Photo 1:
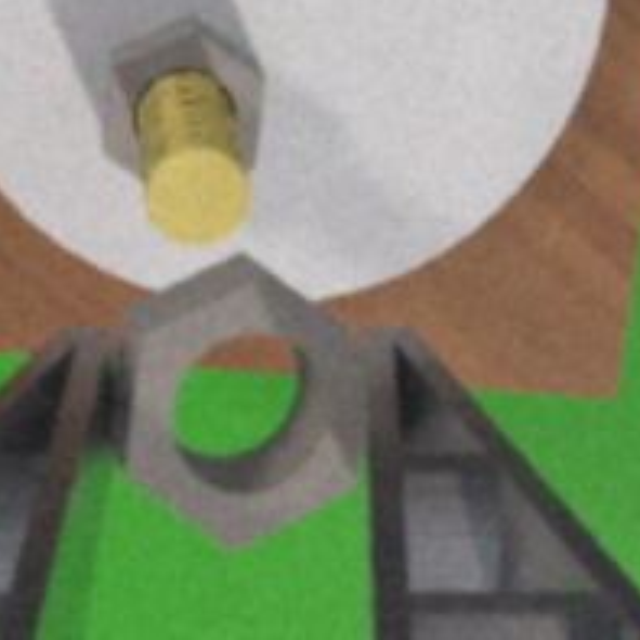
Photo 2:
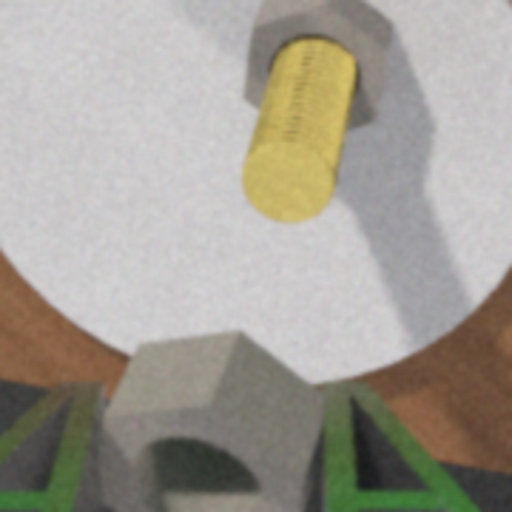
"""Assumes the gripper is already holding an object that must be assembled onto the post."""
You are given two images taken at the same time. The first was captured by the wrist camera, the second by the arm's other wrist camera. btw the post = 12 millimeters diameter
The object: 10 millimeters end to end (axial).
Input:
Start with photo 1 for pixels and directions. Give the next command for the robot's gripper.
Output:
Swing the object's tail end 9 degrees to the left and 7 degrees away from the viewer, pivoting on its leading end. Shift the object 0.9 mm toward the viewer. Then slide it straight on.
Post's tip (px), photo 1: (197, 197)
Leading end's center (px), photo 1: (224, 379)
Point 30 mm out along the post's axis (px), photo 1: (213, 302)
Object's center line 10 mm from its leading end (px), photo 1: (249, 413)
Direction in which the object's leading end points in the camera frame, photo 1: [-0.26, 0.00, 0.97]
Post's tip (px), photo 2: (287, 184)
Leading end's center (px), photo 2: (228, 408)
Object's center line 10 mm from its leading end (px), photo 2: (197, 486)
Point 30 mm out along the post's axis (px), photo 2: (252, 325)
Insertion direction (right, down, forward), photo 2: [0.12, -0.38, 0.92]
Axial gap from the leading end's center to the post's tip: 45.4 mm
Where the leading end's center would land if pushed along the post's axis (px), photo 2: (287, 177)
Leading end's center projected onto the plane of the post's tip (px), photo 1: (197, 205)

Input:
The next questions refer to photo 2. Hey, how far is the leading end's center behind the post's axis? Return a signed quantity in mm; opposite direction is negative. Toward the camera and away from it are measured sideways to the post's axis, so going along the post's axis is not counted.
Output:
-0.8

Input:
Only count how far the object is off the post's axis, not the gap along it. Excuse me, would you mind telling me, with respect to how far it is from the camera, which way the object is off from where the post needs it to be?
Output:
Too near the camera
